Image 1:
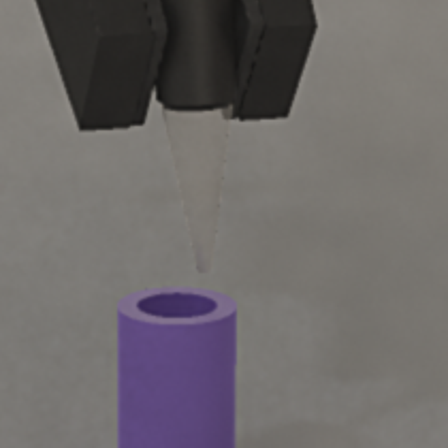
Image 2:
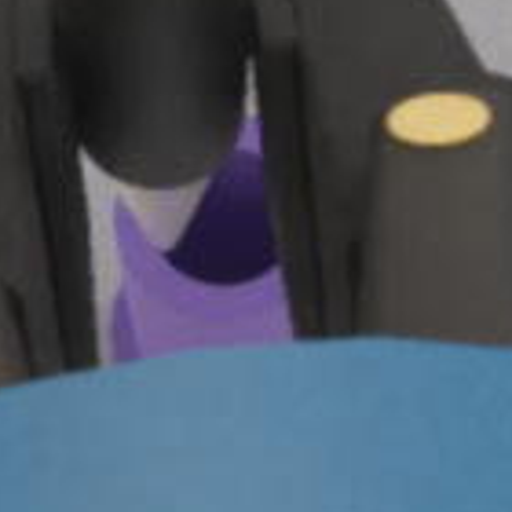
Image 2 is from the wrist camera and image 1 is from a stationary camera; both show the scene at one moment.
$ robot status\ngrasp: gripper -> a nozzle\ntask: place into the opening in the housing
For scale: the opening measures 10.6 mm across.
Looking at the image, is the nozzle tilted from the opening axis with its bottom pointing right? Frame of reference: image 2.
no

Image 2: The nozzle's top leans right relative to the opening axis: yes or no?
yes

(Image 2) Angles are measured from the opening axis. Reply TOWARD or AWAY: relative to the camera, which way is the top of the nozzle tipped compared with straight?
TOWARD

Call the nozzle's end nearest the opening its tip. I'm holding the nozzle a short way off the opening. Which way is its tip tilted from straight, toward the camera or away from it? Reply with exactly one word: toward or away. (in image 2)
away

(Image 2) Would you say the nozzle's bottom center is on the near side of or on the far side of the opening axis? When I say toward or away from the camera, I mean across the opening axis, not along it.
near side

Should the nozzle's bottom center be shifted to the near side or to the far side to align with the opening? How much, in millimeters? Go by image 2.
2.4 mm to the far side
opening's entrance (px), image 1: (177, 305)
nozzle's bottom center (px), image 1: (204, 271)
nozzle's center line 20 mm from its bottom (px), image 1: (197, 123)
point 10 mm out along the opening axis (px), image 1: (177, 232)
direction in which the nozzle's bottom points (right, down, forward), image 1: [0.04, 0.97, 0.23]
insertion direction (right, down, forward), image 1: [-0.01, 0.97, 0.25]
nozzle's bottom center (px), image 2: (163, 237)
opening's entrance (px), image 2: (224, 215)
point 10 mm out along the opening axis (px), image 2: (219, 160)
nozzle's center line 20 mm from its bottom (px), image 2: (159, 129)
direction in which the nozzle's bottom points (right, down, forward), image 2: [-0.02, 0.39, 0.92]
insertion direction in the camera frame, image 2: [0.02, 0.42, 0.91]
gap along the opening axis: 3.6 mm
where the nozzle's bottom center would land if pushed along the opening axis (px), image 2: (166, 255)
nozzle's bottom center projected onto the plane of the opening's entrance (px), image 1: (204, 297)

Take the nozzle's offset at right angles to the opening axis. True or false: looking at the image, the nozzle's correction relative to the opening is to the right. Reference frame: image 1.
False

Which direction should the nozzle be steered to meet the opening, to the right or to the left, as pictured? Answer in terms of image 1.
It should be steered to the left.
